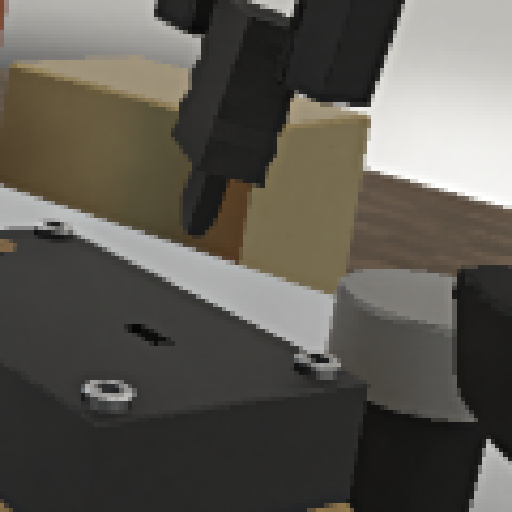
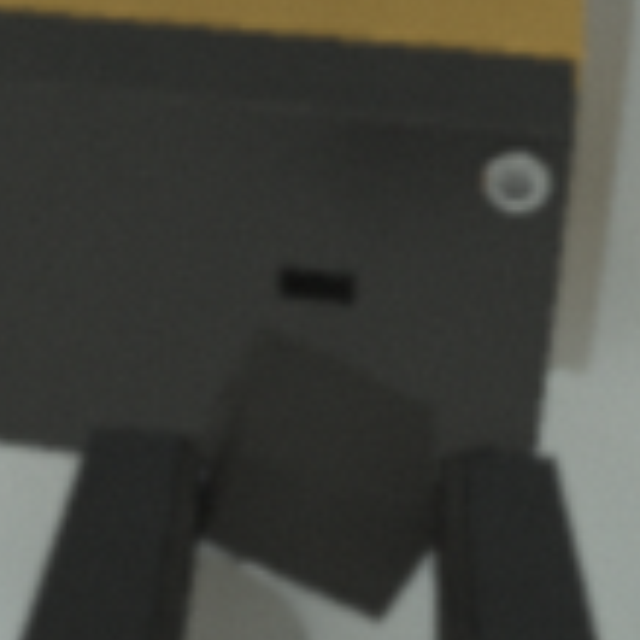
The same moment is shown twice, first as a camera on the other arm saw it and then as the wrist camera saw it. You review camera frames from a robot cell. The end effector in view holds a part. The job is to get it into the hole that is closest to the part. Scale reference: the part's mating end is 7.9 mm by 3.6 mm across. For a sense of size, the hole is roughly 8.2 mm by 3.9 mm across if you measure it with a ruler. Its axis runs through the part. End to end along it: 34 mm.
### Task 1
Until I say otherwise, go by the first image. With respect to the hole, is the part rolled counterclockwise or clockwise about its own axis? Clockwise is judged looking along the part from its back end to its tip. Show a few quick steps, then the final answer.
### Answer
Across its tip, its midline runs from (183, 229) to (197, 232)
Matched to the hole, that would run from (185, 230) to (196, 231)
So it's rolled about 26° clockwise
Answer: Clockwise

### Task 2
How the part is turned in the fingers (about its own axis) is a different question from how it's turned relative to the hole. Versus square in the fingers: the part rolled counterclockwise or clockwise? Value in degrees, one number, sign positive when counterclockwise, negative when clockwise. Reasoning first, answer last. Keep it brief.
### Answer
Across its tip, its midline runs from (183, 229) to (197, 232)
Square in the fingers, that would run from (185, 230) to (196, 231)
So it's rolled about 25° clockwise
Answer: -25

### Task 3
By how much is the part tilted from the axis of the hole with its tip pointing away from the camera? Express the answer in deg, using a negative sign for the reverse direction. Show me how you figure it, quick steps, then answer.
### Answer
If it were straight, the part would be seen about 76° from end-on
It's seen about 75° from end-on
Its back end leans 76 - 75 = 1° toward the camera, so its tip points away from the camera
Answer: +1

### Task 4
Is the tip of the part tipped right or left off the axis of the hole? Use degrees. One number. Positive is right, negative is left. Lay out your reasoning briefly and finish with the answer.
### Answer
Tip at (190, 230)
30 mm back along its center line: (257, 39)
If it were straight, that would be at (221, 30)
The difference has a component of 36.8 px right
At about 6.97 px/mm, that's 36.8 / 6.97 = 5.3 mm
Its back end leans asin(5.3 / 30) = 10° that way, so its tip points left
Answer: -10
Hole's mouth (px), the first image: (147, 334)
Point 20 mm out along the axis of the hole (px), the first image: (166, 204)
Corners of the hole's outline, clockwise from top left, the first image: (120, 326), (141, 324), (174, 342), (153, 344)
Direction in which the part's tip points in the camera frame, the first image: [-0.32, 0.93, 0.17]
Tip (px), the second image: (324, 356)
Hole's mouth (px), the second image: (316, 286)
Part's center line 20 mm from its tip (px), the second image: (320, 457)
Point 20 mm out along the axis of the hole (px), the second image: (286, 391)
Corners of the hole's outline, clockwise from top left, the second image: (279, 266), (355, 274), (353, 305), (278, 297)
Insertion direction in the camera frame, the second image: [0.20, -0.43, 0.88]
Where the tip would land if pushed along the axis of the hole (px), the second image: (347, 269)
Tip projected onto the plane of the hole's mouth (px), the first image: (173, 340)

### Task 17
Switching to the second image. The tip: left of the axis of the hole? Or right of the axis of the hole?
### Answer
Right

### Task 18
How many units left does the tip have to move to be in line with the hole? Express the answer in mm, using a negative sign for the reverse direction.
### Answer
+2.7
